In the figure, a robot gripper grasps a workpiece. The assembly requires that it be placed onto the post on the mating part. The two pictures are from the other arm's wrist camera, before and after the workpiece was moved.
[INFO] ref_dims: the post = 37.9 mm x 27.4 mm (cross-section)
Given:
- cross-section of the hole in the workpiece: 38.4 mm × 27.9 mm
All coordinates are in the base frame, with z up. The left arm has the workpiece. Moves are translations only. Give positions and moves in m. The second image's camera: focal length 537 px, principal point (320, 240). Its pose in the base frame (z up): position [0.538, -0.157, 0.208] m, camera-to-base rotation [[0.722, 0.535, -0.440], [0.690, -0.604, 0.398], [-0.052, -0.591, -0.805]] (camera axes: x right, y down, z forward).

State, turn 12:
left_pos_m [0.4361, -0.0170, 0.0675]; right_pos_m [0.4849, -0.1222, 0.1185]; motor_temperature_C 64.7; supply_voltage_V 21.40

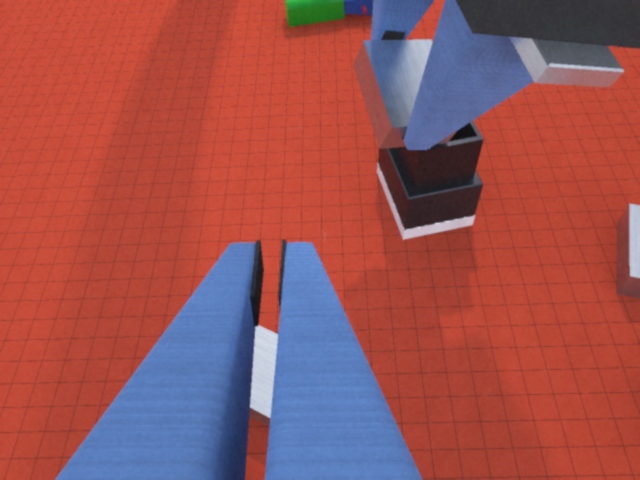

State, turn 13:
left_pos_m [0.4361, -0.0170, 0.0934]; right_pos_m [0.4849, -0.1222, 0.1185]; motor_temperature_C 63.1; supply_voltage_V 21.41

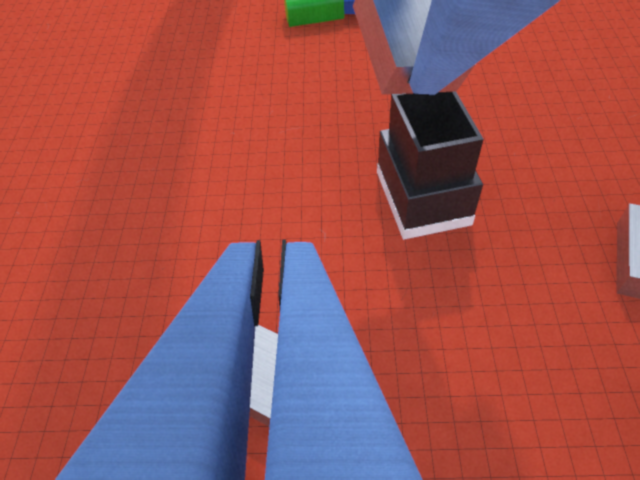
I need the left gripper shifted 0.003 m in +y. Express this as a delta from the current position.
[0.0000, 0.0030, 0.0000]

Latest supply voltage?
21.41 V
